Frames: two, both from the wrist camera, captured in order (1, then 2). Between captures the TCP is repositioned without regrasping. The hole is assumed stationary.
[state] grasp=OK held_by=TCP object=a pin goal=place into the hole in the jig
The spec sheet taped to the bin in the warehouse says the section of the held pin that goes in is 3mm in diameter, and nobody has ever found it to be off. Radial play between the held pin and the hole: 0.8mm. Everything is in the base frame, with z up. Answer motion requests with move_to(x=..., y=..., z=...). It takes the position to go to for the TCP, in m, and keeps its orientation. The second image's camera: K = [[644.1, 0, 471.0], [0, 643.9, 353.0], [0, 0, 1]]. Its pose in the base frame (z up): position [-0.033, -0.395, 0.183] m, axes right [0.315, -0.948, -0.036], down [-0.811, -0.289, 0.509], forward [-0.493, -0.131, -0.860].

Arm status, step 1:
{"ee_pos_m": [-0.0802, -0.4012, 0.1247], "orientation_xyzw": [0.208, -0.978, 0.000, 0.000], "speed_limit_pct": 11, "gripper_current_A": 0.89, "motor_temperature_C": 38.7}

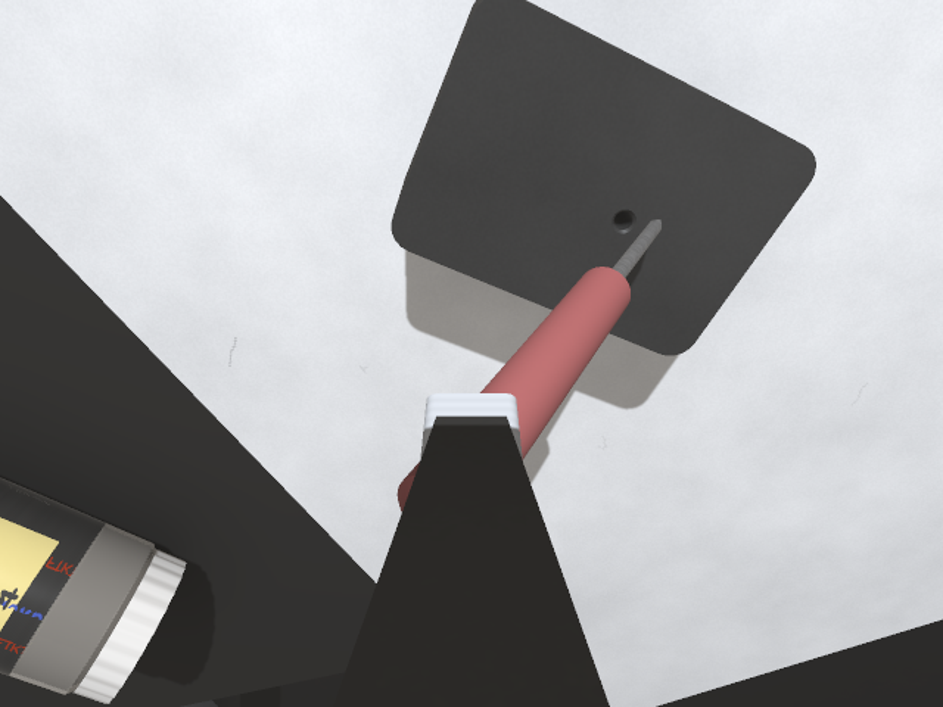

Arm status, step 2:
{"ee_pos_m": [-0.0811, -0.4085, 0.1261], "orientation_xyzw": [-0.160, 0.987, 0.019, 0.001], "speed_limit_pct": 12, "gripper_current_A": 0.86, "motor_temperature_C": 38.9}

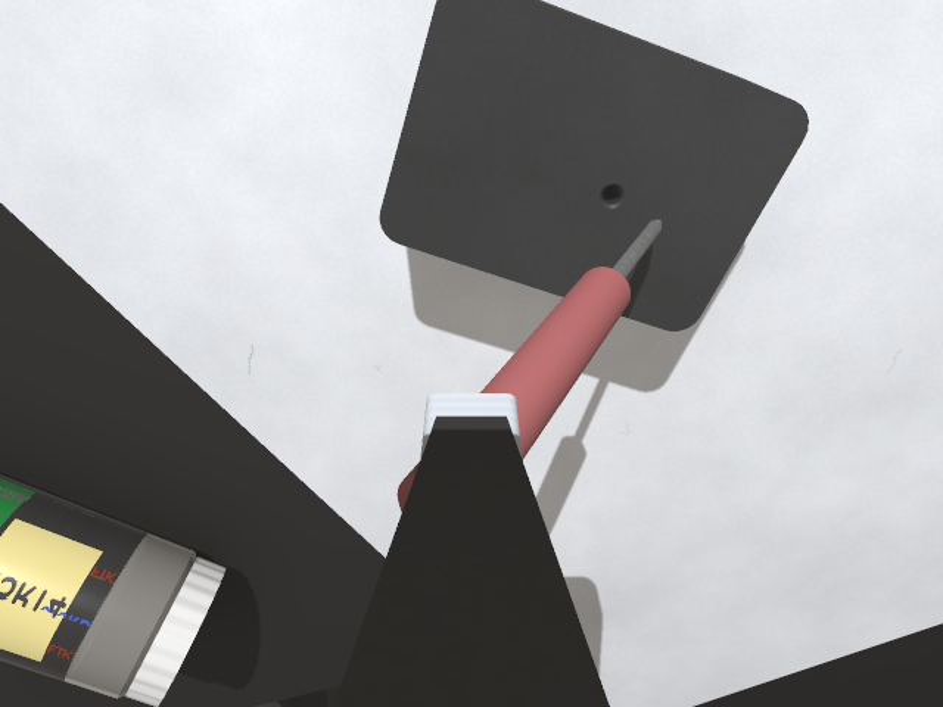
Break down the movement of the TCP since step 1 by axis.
[-0.0009, -0.0073, 0.0014]
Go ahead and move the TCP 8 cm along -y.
move_to(x=-0.0811, y=-0.4885, z=0.1261)
